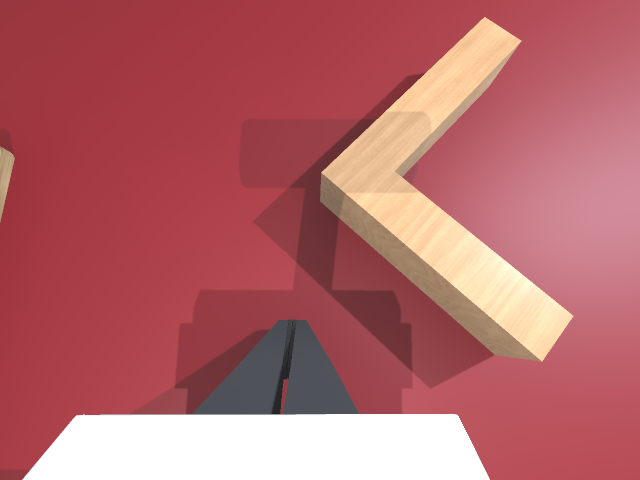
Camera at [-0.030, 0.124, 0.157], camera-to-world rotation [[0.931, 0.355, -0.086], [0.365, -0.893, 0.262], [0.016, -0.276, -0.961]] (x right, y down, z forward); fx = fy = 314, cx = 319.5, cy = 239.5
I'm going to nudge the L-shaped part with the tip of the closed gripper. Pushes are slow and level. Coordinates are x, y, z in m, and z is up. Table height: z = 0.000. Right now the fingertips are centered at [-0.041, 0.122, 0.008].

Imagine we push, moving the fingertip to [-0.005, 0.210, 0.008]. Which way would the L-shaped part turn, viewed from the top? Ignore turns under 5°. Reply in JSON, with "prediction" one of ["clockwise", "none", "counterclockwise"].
{"prediction": "none"}
